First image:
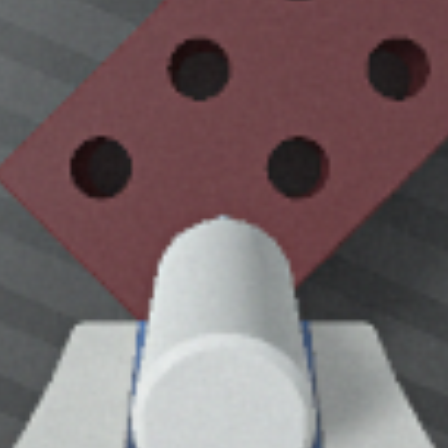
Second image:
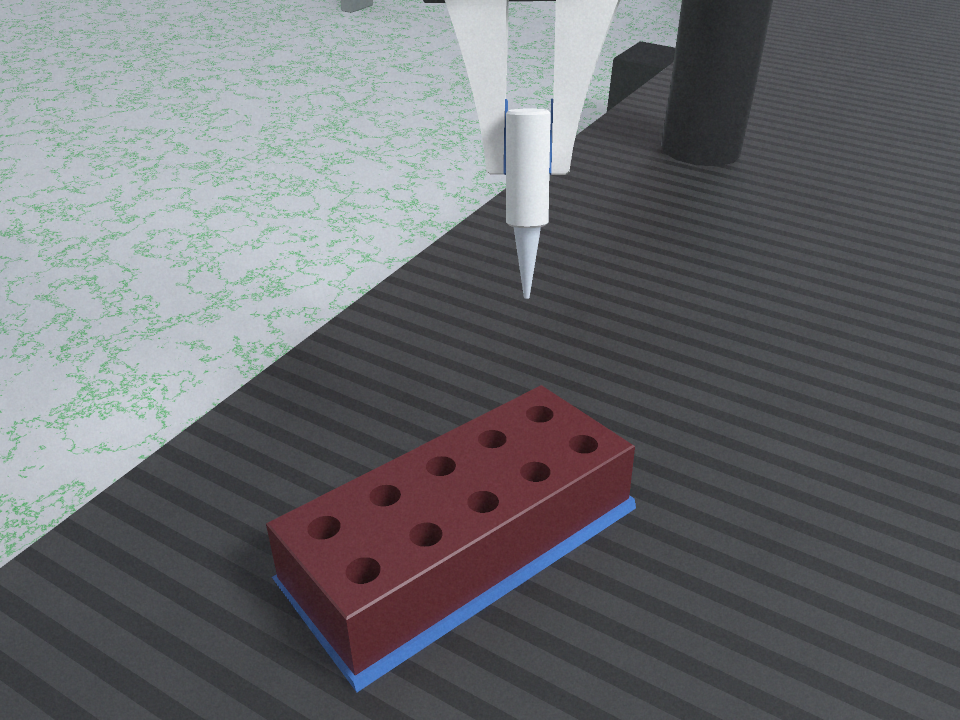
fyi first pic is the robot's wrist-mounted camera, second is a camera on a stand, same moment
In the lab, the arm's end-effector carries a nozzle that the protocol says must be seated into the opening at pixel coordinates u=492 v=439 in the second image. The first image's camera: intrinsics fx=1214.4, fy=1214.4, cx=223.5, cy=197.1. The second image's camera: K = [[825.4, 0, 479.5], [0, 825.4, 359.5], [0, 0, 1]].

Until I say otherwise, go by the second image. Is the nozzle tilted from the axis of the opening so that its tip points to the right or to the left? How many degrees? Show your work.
Tip at (526, 297)
50 mm back along its center line: (527, 178)
If it were straight, that would be at (528, 185)
The difference has a component of 0.9 px to the left
At about 2.54 px/mm, that's 0.9 / 2.54 = 0.4 mm
Its tail end leans asin(0.4 / 50) = 0° that way
Final answer: 0°
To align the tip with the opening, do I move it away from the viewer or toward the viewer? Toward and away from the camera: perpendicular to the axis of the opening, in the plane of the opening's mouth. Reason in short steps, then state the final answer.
Tip at (526, 297), opening at (492, 439)
Gap along the axis ≈ 70.6 mm
Pushed straight in, it lands at (523, 429)
Its miss has a component of 9.9 px away from the viewer
Scale that way ≈ 1.34 px/mm
Offset = 9.9 / 1.34 = 7.4 mm
Final answer: toward
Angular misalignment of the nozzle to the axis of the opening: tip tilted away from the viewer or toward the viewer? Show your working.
If it were straight, the nozzle would be seen about 61° from end-on
It's seen about 73° from end-on
Its tail end leans 73 - 61 = 12° away from the viewer, so its tip points toward the viewer
Final answer: toward
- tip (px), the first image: (224, 222)
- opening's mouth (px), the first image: (298, 168)
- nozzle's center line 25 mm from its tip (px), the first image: (224, 268)
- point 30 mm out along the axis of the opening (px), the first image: (304, 167)
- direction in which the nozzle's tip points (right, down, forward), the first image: [0.00, -0.23, 0.97]
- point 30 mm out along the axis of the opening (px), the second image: (491, 386)
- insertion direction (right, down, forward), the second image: [0.01, 0.83, 0.55]
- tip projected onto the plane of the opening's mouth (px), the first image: (231, 207)
